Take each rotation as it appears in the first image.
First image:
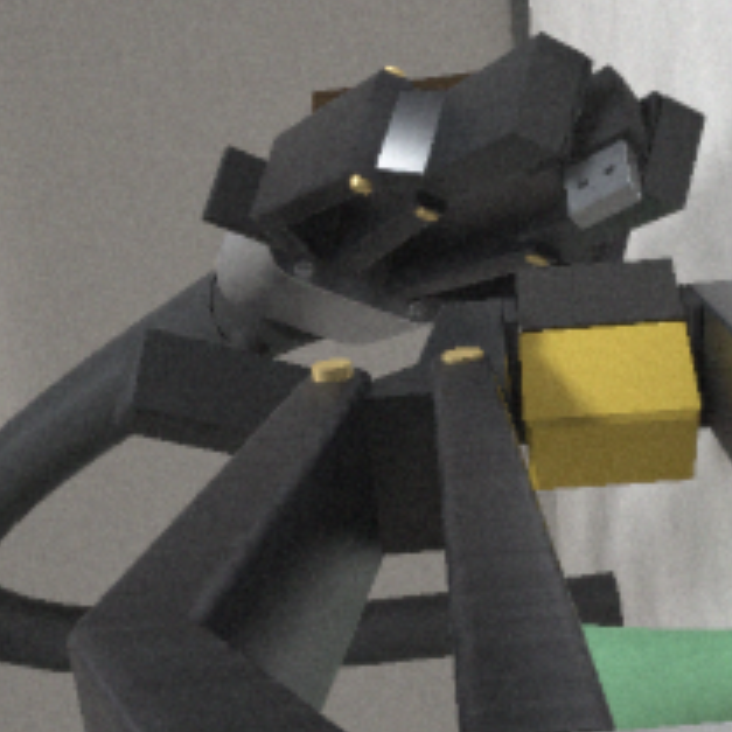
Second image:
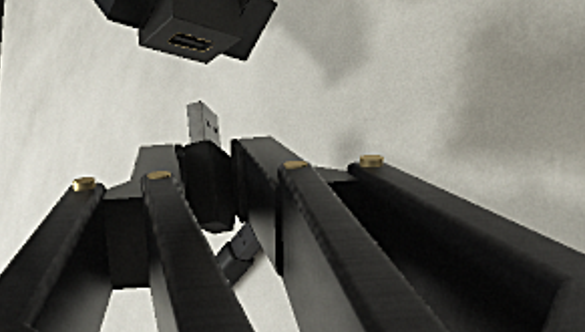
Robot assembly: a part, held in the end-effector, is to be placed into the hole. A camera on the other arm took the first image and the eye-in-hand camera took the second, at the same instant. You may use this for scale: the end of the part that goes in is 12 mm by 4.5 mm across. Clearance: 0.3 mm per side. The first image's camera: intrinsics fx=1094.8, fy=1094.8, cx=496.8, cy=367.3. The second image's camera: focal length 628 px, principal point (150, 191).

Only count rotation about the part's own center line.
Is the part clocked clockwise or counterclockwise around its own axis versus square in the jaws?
Clockwise

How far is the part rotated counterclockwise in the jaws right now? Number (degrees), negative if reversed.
-25.6
